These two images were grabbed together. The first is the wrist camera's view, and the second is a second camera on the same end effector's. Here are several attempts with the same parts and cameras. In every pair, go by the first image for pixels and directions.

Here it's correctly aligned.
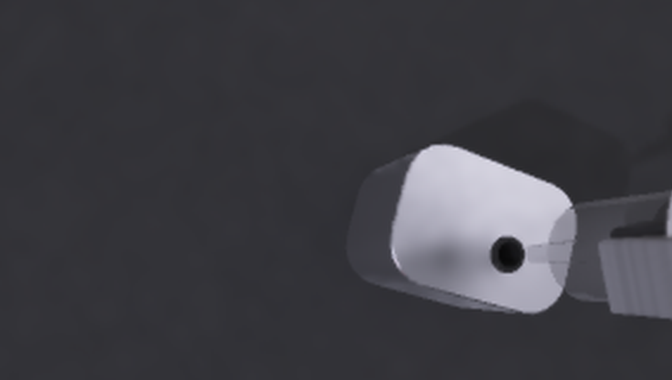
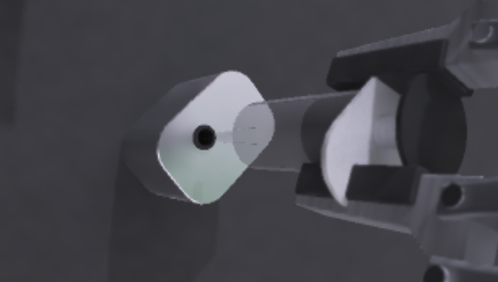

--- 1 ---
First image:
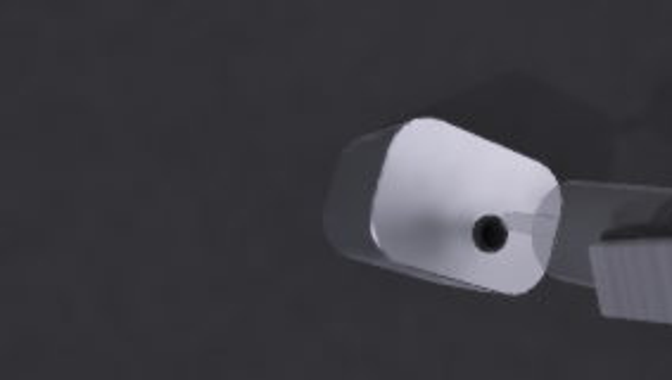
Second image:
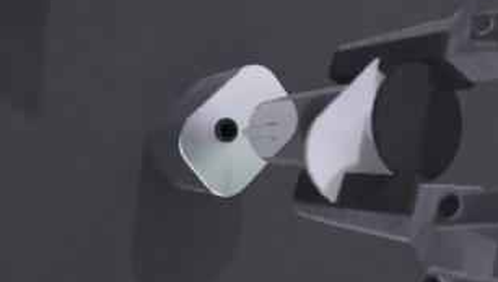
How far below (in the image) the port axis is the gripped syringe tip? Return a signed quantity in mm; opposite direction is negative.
-3.3
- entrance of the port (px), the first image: [492, 233]

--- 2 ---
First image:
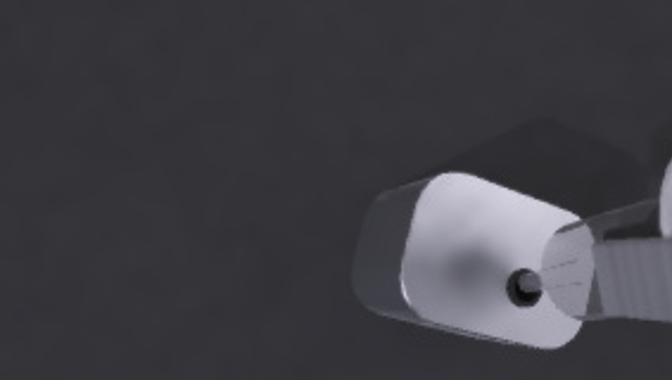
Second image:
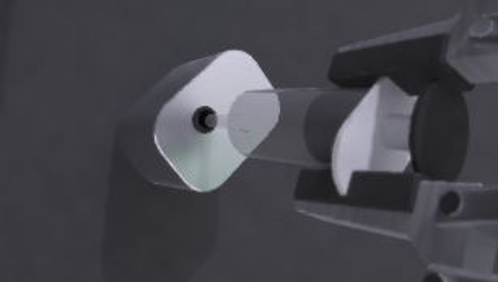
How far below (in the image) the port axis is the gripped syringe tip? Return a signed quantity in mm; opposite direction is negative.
-1.3
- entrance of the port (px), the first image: [526, 288]

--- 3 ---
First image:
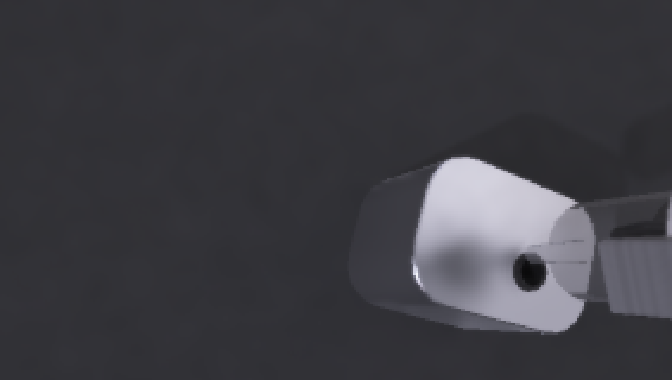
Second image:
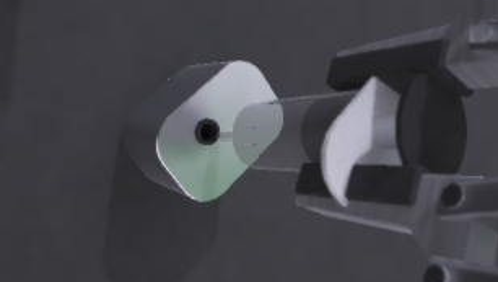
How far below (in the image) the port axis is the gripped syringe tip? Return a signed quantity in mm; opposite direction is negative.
-4.5
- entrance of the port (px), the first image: [532, 272]

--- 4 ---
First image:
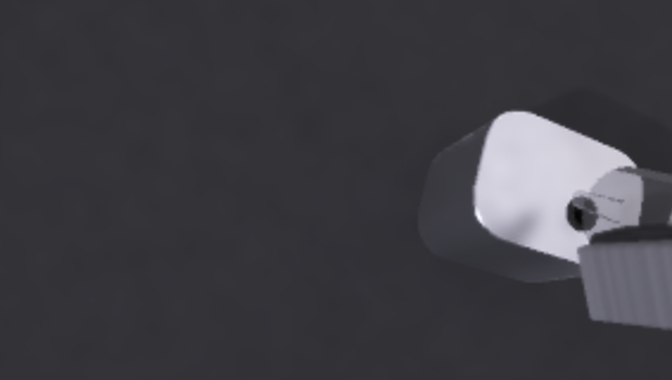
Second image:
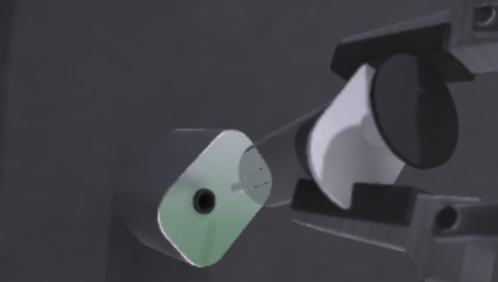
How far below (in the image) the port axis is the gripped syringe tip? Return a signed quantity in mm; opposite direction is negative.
-4.0
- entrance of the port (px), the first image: [584, 213]
